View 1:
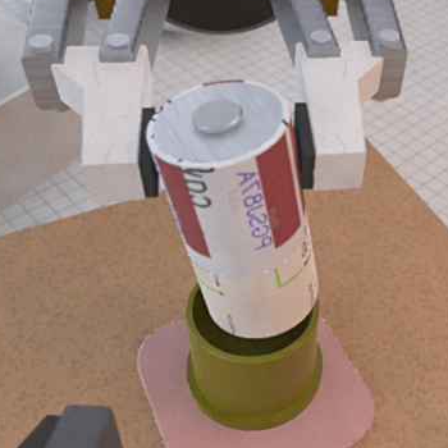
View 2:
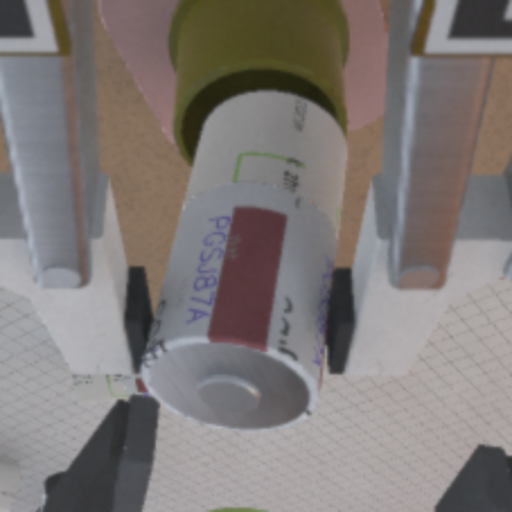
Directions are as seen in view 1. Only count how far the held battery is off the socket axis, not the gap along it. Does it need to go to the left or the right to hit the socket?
left
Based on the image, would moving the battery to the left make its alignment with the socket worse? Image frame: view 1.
No
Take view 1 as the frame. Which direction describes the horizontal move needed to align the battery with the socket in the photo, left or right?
Left
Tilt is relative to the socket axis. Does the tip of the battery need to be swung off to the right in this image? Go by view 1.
No.
